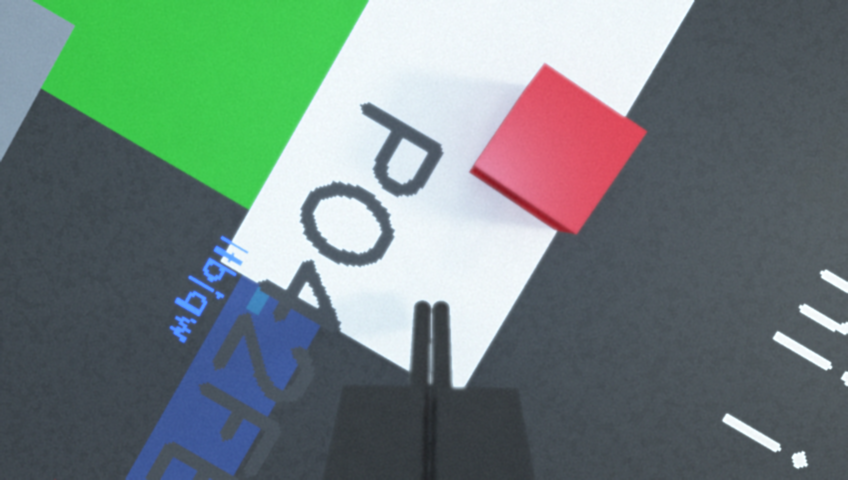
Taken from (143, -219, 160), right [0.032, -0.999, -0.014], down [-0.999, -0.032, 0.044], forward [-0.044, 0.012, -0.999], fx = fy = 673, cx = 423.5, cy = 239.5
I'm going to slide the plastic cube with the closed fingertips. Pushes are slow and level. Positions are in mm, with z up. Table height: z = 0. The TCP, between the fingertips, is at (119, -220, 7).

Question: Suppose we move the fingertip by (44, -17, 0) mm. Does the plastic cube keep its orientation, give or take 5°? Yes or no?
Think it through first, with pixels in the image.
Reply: The push goes from (431, 316) to (511, 126).
In the image, it goes mostly up.
The center of mass is at (549, 153).
The push's line passes left of the center of mass.
Pushing up, left of the center of mass, turns it clockwise.
Answer: No

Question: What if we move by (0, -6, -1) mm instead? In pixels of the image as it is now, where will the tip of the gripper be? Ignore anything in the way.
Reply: (457, 316)

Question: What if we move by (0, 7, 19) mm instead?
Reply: (394, 330)

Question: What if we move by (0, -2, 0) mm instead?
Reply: (439, 316)
